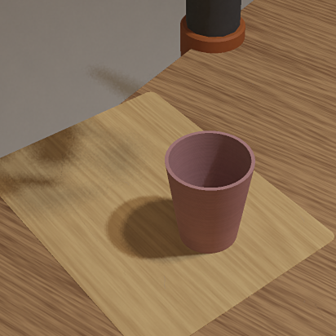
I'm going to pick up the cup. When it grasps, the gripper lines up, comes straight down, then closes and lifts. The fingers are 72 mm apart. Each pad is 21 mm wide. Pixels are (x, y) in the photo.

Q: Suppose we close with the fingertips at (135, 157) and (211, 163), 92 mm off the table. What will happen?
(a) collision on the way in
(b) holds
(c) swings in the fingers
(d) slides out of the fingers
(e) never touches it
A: b
